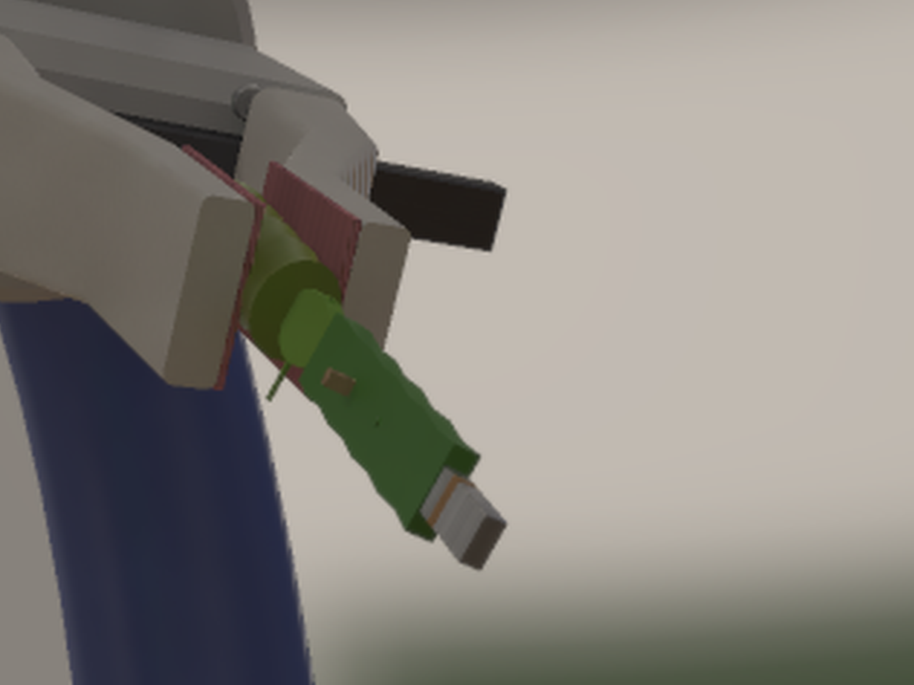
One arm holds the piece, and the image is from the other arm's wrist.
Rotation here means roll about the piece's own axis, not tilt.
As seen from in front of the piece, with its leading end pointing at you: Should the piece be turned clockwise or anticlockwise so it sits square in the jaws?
anticlockwise
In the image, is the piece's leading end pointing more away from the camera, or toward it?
toward
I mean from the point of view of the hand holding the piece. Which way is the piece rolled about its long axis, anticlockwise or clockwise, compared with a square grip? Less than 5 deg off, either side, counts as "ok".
anticlockwise
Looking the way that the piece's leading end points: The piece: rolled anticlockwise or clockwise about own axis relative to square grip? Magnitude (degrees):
16 deg anticlockwise
